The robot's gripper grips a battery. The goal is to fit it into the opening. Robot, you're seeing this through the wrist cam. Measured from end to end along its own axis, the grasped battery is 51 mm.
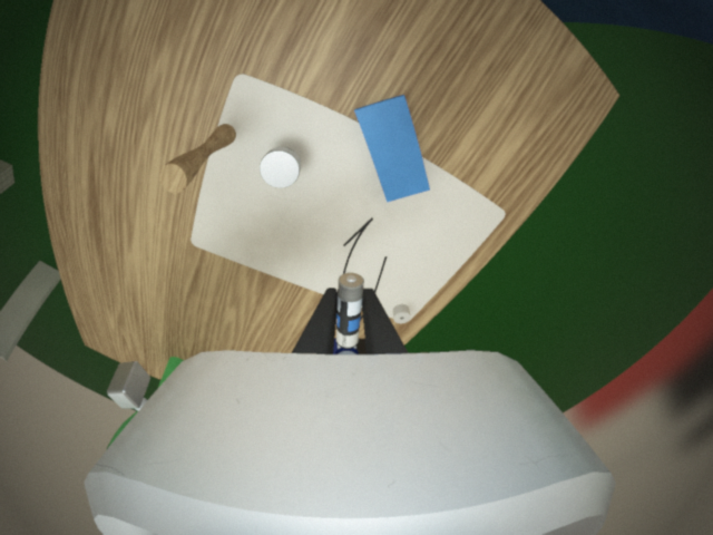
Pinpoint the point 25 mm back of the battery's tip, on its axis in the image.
(349, 313)

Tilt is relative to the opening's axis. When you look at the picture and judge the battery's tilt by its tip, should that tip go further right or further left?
The tip should go further right.

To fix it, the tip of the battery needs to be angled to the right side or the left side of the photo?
It needs to be angled to the right side.

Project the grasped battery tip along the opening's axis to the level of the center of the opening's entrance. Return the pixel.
(347, 348)

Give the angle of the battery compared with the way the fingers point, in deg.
69

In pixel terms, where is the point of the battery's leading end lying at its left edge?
(336, 340)

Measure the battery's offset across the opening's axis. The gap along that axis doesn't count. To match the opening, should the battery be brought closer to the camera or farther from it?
Closer

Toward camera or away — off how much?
5.1 mm away from the camera.

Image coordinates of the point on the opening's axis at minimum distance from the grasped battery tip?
(346, 346)

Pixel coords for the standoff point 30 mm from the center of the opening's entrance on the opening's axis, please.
(346, 323)

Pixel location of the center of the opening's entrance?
(346, 354)

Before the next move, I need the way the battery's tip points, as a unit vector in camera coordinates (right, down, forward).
[-0.05, 0.82, 0.58]

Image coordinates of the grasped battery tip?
(347, 340)

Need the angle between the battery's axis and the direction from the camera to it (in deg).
41

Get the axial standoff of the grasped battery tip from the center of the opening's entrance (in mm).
8.4
